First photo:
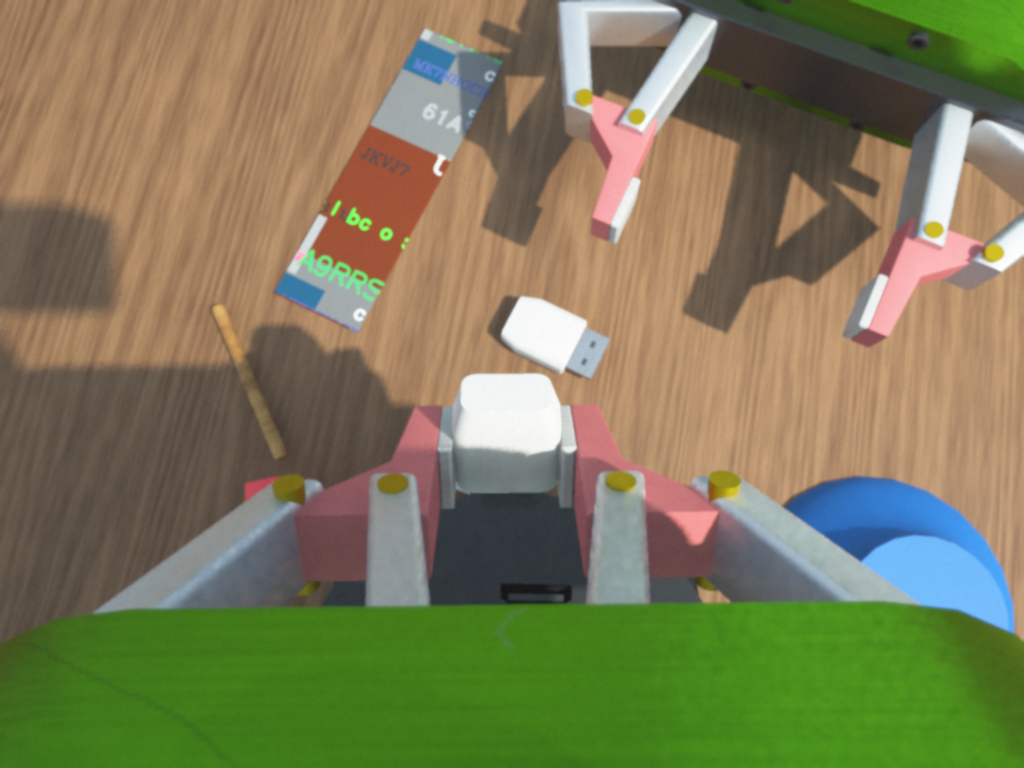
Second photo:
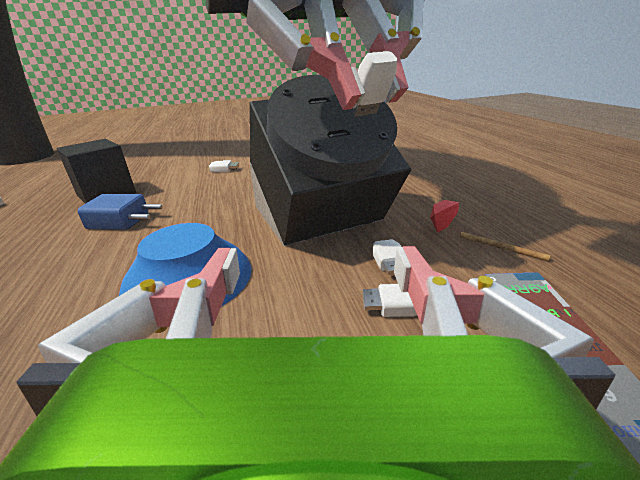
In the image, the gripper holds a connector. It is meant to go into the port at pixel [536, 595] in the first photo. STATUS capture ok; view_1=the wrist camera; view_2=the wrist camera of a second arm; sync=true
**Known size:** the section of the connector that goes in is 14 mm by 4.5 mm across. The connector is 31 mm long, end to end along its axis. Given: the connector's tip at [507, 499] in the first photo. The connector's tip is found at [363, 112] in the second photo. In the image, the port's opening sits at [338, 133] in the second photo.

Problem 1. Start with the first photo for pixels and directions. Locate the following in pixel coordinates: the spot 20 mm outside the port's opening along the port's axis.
[538, 545]

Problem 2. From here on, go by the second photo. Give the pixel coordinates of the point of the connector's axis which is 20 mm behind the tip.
[374, 78]

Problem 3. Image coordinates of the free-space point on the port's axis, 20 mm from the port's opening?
[346, 104]

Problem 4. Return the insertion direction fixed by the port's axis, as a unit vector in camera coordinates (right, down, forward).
[-0.17, 0.53, 0.83]

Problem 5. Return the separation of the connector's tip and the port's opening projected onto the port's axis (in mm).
21.3

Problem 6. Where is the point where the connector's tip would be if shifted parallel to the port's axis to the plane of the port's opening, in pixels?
[353, 142]

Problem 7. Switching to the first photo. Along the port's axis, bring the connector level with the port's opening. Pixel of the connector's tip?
[507, 554]

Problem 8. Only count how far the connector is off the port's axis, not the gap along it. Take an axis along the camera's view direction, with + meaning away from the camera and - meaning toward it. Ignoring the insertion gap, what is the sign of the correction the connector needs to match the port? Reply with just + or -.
-

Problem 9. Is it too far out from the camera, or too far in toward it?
Too far out from the camera, 9.2 mm.

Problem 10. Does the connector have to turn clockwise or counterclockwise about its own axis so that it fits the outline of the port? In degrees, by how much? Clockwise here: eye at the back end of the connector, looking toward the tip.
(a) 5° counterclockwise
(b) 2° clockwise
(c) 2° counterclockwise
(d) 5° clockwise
b

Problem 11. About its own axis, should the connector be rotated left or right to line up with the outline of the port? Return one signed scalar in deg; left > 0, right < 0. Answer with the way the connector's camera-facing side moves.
2

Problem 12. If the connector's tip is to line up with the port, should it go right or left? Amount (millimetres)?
6.1 mm right

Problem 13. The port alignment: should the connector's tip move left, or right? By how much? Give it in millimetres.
6.1 mm right

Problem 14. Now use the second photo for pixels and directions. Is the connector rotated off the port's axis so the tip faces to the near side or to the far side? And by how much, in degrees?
0°
